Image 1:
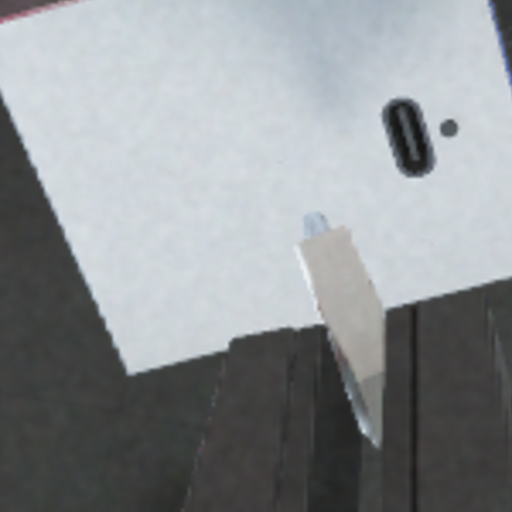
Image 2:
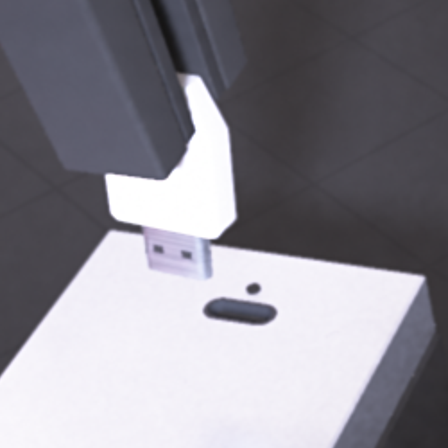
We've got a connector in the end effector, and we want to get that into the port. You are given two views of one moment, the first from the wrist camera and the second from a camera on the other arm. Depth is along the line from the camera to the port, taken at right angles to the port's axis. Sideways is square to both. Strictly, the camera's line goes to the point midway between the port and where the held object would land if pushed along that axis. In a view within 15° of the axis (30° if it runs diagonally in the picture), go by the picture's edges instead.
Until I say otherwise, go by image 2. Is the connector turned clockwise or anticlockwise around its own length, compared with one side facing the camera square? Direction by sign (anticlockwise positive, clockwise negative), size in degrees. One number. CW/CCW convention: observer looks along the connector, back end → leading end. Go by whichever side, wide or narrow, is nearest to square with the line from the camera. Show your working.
Across its leading end, its midline runs from (149, 265) to (212, 278)
Square to the camera, that would run from (144, 274) to (215, 269)
So it's rolled about 31° clockwise
Answer: -31
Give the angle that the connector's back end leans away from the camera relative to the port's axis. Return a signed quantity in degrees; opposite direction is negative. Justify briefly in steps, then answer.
Leading end at (180, 271)
10 mm back along its center line: (171, 196)
If it were straight, that would be at (159, 204)
The difference has a component of 6.8 px further from the camera
At about 5.15 px/mm, that's 6.8 / 5.15 = 1.3 mm
Its back end leans asin(1.3 / 10) = 7° that way, so its leading end points nearer to the camera
Answer: 7
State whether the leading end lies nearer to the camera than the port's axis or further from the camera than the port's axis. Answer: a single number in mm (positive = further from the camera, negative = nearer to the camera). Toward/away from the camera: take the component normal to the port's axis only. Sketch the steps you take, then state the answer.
Image 2: leading end at (180, 271), port at (240, 311)
Image 1: leading end at (321, 244), port at (408, 138)
Let g be the gap along the axis, d the offset away from image 2's camera, and s the offset to the right in image 2
s ≈ -5.5 mm
In image 2 it looks 6.3 mm out along the axis: 0.78 g + 0.63 d + 0.01 s = 6.3
In image 1 it looks 9.1 mm out along the axis: 0.51 g - 0.59 d + 0.62 s = 9.1
Solving: g = 14.9 mm, d = -8.3 mm
Answer: -8.3
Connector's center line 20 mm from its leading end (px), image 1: (374, 375)
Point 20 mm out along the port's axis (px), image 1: (423, 247)
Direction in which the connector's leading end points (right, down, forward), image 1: [-0.28, -0.44, 0.85]
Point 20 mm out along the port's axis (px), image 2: (203, 186)
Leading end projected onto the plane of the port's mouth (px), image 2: (209, 363)
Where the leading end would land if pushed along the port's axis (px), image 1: (319, 164)
